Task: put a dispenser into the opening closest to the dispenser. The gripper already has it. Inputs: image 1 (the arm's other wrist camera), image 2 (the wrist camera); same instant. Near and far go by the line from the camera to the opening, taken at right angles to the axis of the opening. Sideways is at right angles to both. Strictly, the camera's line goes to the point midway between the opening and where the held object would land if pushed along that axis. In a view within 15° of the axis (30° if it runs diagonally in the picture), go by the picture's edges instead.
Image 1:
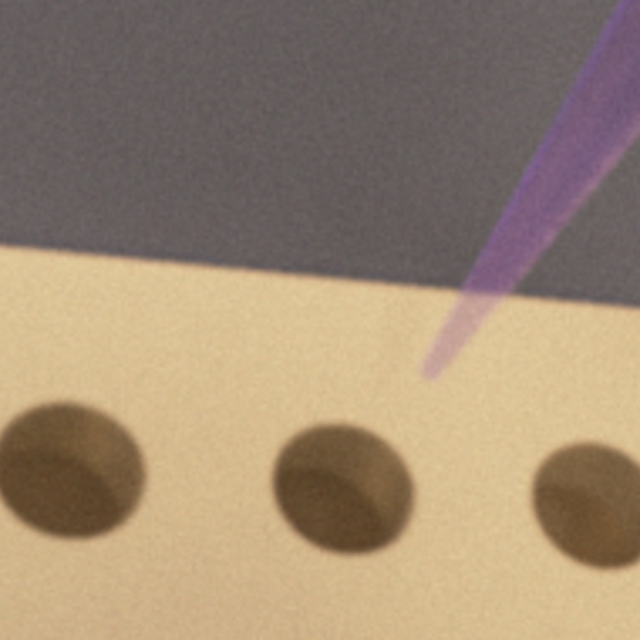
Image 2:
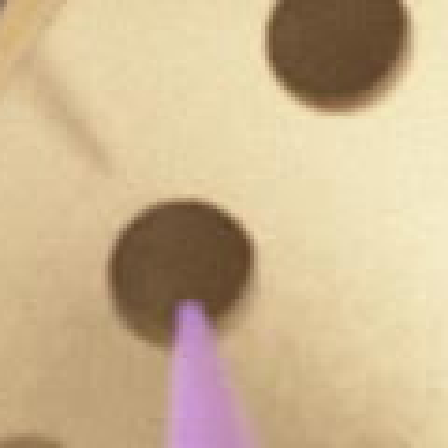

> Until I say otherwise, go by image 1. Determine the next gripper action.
It's lined up and straight, so guide it straight in.
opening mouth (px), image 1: [344, 488]
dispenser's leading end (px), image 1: [429, 372]
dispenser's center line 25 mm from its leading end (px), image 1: [590, 133]
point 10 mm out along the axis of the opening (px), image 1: [398, 407]
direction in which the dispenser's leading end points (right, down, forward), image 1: [-0.45, 0.54, 0.72]
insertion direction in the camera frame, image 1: [-0.45, 0.54, 0.71]
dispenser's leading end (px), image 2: [191, 313]
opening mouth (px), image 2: [183, 274]
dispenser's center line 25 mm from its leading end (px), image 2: [210, 437]
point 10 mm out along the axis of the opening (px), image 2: [188, 313]
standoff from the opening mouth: 13.5 mm
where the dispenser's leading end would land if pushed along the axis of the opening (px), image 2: [183, 260]
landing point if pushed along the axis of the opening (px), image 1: [355, 482]
